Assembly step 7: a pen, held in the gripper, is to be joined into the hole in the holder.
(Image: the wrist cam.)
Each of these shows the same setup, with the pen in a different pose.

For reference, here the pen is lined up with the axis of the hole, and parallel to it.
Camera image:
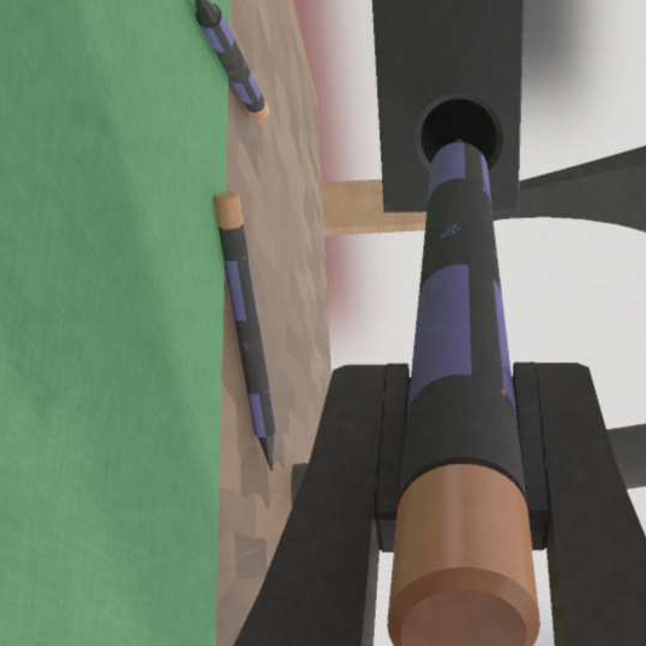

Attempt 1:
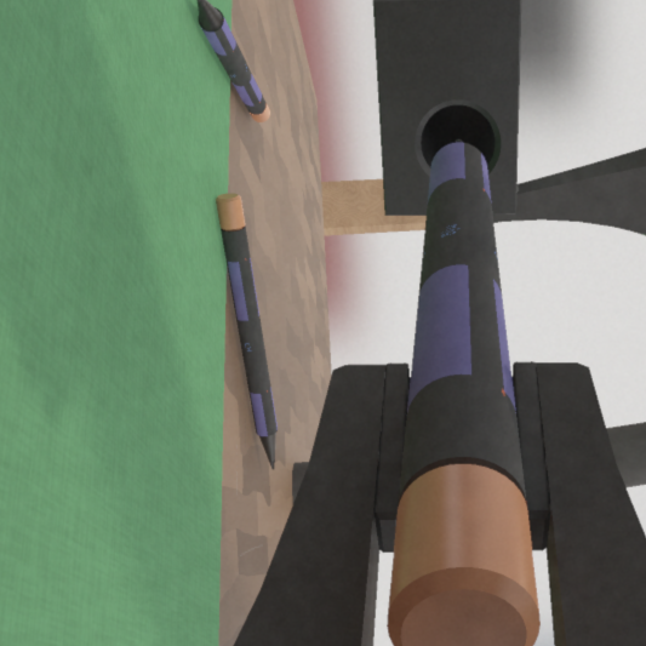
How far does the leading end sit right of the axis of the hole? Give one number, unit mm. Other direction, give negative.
0.2
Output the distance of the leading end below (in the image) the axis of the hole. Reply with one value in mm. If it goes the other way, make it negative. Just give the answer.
-2.0
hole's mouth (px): (458, 144)

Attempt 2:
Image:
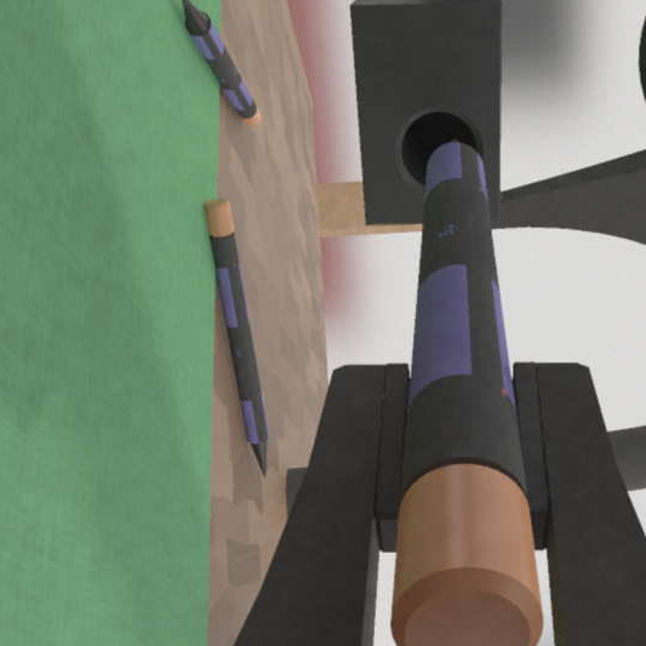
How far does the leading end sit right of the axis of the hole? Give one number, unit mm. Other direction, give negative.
3.2
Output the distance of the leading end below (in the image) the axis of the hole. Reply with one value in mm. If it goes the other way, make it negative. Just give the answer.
-2.5
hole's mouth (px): (439, 152)

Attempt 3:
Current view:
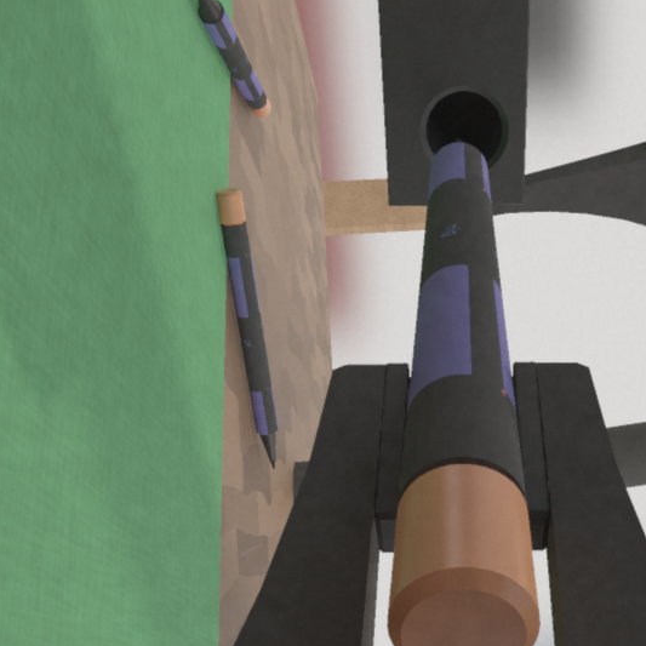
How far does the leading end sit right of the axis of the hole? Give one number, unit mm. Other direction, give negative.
-1.2
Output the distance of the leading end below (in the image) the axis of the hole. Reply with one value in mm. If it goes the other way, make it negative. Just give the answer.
1.5
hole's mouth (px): (464, 132)

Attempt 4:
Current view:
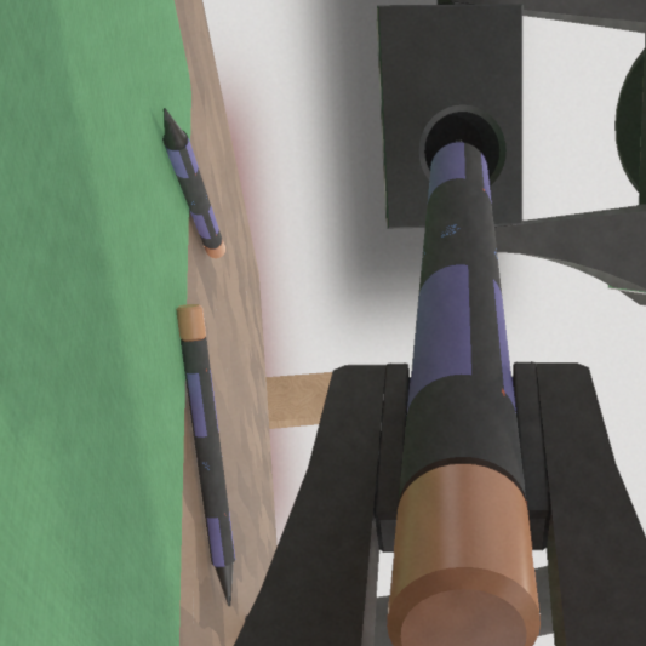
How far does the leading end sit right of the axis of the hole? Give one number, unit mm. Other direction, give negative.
-1.1
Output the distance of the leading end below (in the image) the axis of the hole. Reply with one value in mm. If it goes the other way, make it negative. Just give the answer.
-2.0
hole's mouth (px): (462, 151)

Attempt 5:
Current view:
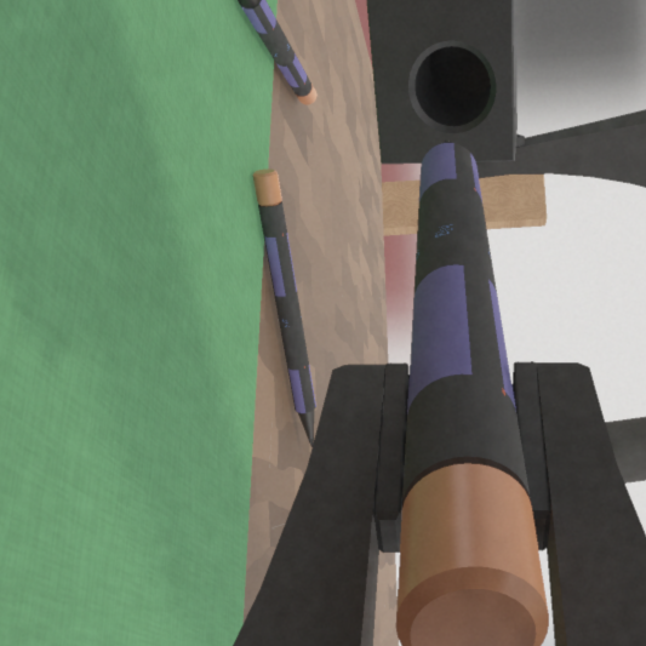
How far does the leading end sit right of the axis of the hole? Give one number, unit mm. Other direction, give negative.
-0.4
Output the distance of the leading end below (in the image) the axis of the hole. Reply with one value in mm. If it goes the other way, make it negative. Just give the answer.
9.2
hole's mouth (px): (452, 88)
